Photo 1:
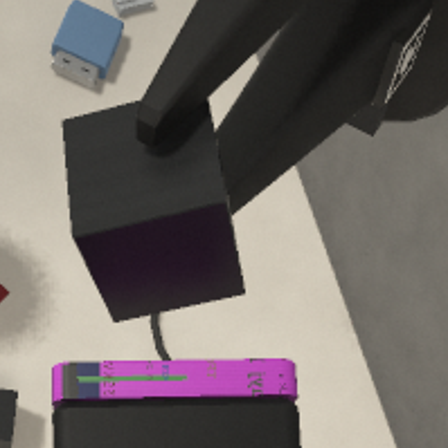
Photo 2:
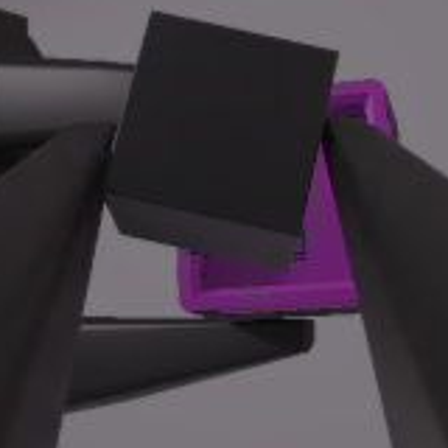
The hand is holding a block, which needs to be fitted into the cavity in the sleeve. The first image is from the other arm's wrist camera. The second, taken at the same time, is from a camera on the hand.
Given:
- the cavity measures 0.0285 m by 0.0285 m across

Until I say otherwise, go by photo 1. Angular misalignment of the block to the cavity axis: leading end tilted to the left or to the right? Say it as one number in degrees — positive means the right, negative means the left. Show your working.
Leading end at (164, 268)
20 mm back along its center line: (152, 174)
If it were straight, that would be at (160, 155)
The difference has a component of 8.9 px to the left
At about 5.91 px/mm, that's 8.9 / 5.91 = 1.5 mm
Its tail end leans asin(1.5 / 20) = 4° that way, so its leading end points to the right
Answer: +4
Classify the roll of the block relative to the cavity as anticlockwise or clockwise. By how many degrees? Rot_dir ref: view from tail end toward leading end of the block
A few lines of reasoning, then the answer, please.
Across its leading end, its midline runs from (94, 284) to (237, 252)
Matched to the cavity, that would run from (91, 272) to (237, 264)
So it's rolled about 15° clockwise
Answer: clockwise, 15 degrees
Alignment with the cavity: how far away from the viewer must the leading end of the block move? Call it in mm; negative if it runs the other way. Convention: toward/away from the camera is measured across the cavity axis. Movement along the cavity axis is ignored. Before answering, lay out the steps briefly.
Photo 1: leading end at (164, 268), cavity at (167, 393)
Photo 2: leading end at (223, 173), cavity at (281, 194)
Let g be the gap along the axis, d the offset away from photo 1's camera, and s the offset to the right in photo 1
s ≈ 0.5 mm
In photo 1 it looks 20.3 mm out along the axis: 0.96 g - 0.27 d = 20.3
In photo 2 it looks 3.5 mm across the axis (down is positive): -0.68 d + 0.74 s = 3.5
Solving: g = 19.9 mm, d = -4.6 mm
Answer: +4.6
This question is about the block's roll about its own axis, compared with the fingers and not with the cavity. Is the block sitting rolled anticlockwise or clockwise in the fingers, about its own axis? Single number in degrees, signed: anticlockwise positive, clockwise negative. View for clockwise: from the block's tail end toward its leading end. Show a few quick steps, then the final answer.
Across its leading end, its midline runs from (94, 284) to (237, 252)
Square in the fingers, that would run from (91, 273) to (237, 263)
So it's rolled about 14° clockwise
Answer: -14
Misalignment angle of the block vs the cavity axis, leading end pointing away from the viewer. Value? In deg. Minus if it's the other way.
-14
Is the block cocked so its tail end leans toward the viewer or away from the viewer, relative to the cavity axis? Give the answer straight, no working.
away
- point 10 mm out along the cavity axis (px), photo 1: (165, 336)
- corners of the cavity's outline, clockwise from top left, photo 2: (193, 117), (364, 100), (377, 277), (198, 289)
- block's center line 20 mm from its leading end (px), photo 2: (222, 130)
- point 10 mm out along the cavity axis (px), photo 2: (269, 183)
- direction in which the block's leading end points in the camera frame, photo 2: [-0.03, 0.30, 0.95]
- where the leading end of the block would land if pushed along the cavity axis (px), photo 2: (252, 197)
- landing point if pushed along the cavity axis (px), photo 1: (169, 385)
